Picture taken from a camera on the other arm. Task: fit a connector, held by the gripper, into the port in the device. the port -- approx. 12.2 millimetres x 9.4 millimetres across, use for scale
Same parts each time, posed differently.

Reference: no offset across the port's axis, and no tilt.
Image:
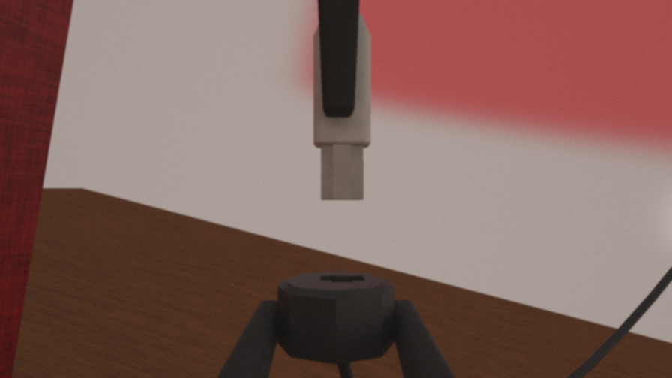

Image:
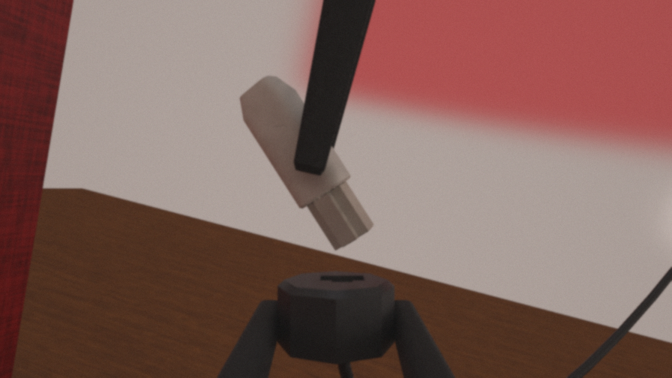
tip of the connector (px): [355, 238]
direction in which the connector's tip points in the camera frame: [0.54, 0.84, -0.02]

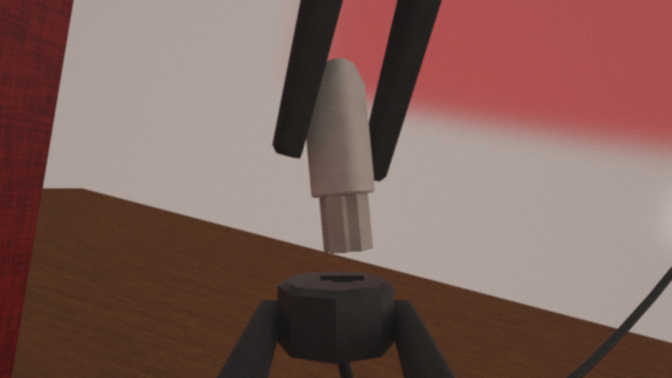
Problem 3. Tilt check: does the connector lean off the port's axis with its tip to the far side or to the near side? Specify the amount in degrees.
near side, 1°
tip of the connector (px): [348, 250]
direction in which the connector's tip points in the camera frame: [0.09, 0.99, -0.04]

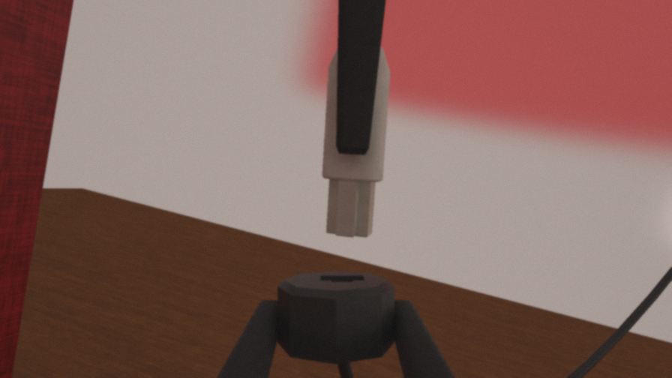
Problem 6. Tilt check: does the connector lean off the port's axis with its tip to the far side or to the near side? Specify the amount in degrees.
far side, 5°
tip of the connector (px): [349, 233]
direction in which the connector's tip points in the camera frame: [-0.06, 1.00, 0.07]

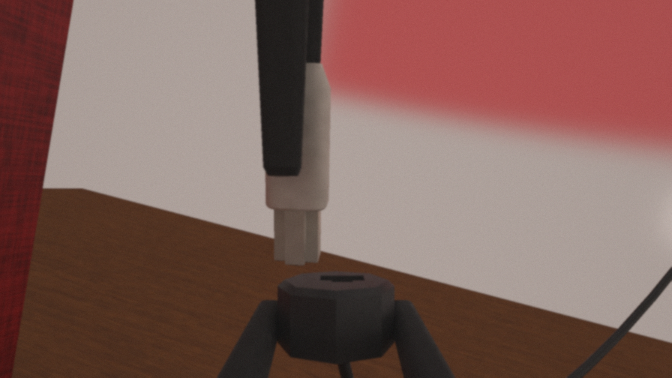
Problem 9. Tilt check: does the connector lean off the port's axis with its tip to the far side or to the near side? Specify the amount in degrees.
far side, 16°
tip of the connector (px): [297, 257]
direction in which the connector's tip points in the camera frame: [-0.02, 0.97, 0.25]

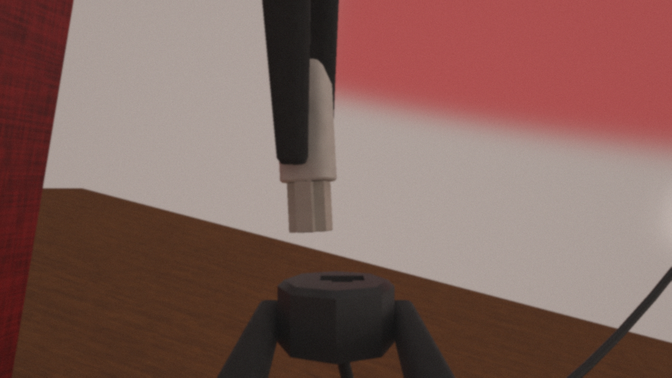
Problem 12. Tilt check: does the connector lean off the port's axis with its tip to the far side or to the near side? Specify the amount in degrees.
near side, 2°
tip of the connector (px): [311, 231]
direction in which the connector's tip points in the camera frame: [0.05, 1.00, -0.05]
